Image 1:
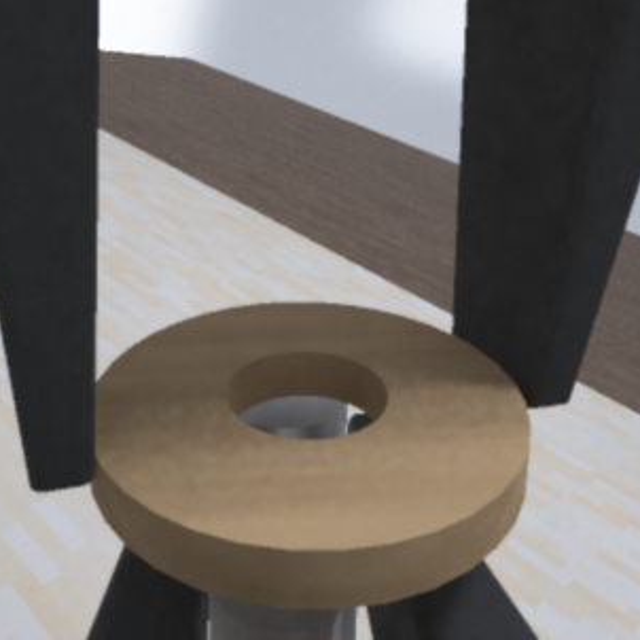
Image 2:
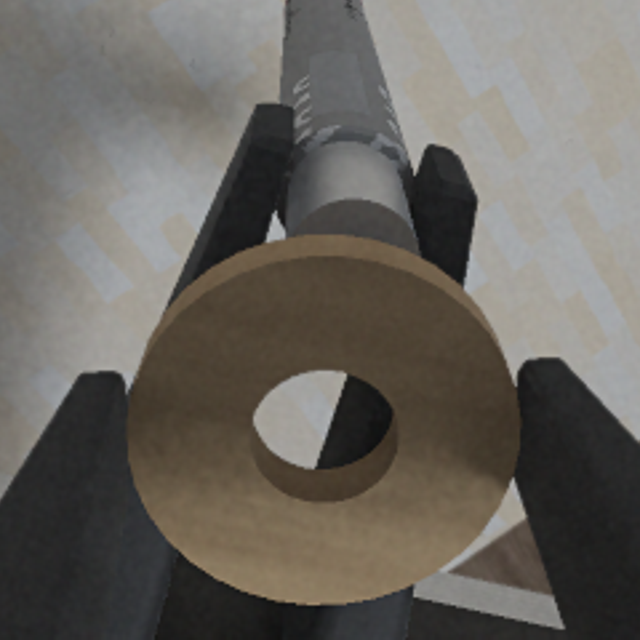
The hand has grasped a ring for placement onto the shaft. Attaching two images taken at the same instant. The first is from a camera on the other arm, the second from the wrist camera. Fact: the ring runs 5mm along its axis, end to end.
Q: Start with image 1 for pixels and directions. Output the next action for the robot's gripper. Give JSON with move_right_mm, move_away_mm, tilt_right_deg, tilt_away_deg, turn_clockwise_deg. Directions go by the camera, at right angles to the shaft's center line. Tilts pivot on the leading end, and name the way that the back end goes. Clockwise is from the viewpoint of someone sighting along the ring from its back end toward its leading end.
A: {"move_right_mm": -2.1, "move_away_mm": 13.6, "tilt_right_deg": 0, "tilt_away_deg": 0, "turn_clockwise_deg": 0}
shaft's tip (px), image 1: (284, 391)
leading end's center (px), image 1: (305, 439)
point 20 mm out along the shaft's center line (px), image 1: (286, 208)
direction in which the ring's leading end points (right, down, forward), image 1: [-0.01, 0.98, 0.20]
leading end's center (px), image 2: (323, 406)
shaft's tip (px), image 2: (352, 261)
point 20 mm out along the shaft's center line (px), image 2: (367, 386)
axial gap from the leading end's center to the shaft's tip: 3.5 mm
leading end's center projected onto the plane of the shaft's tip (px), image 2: (322, 384)
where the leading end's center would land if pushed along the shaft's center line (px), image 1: (305, 475)
